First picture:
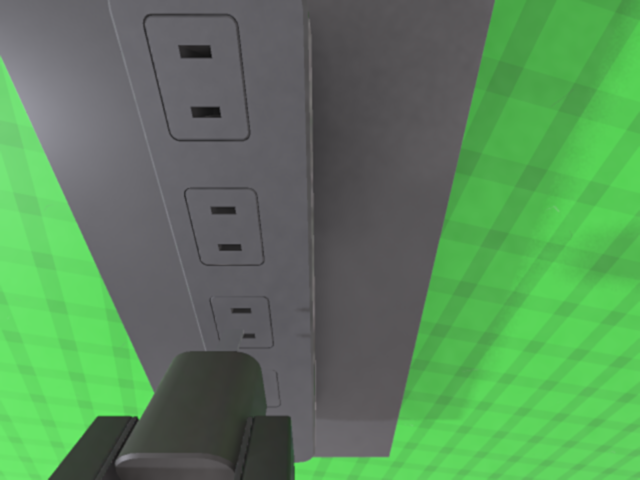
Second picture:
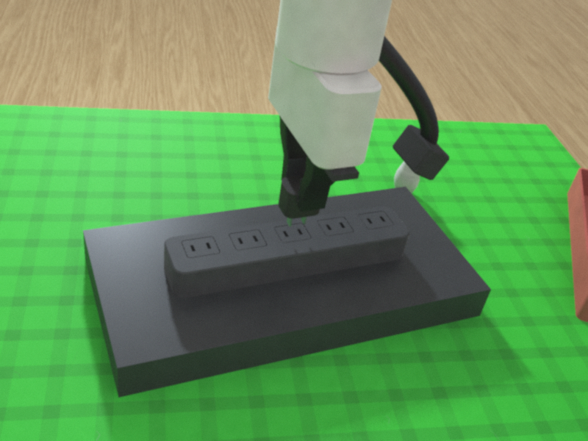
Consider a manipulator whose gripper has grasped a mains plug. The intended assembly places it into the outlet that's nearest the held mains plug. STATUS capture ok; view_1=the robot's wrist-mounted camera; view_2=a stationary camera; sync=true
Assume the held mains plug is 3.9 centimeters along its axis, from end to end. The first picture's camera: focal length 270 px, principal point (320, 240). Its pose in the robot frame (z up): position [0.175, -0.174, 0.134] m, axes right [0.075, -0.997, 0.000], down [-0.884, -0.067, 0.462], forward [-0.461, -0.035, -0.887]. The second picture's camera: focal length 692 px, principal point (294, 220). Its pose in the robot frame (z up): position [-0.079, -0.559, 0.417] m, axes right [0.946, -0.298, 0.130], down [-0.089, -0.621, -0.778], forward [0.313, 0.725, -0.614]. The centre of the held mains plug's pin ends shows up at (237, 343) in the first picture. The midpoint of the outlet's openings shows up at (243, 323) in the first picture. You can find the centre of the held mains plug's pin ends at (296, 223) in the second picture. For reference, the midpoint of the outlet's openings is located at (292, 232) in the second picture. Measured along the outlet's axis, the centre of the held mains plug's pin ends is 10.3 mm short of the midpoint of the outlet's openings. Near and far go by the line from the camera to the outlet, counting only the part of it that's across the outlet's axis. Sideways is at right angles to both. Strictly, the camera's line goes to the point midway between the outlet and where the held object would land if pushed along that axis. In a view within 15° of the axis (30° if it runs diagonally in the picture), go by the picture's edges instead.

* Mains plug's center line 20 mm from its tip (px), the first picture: (217, 402)
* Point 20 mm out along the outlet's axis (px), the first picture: (227, 371)
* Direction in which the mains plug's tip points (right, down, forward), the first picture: [0.00, -0.46, 0.89]
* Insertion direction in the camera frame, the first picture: [0.00, -0.46, 0.89]
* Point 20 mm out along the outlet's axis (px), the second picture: (295, 213)
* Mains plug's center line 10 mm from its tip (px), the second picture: (297, 213)
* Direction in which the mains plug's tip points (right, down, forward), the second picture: [-0.13, 0.78, 0.61]
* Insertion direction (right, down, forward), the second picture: [-0.13, 0.78, 0.61]
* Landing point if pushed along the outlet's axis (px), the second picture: (294, 233)
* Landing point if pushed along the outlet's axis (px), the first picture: (244, 321)
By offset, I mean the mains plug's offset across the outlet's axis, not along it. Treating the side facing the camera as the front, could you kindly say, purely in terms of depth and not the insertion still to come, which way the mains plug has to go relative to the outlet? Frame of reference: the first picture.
Toward the back
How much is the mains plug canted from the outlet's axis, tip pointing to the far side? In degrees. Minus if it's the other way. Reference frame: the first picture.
0.0
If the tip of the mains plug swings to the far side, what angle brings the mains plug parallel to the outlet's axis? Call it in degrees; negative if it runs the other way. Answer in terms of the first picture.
0.0
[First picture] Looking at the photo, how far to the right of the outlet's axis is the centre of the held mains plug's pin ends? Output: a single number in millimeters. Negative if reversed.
0.2
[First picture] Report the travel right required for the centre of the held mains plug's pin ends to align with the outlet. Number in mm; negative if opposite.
-0.2
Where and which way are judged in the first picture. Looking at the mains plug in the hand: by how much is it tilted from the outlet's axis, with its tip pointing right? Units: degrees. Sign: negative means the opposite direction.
0.0
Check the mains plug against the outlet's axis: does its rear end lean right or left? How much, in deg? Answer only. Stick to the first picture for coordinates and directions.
0.0°
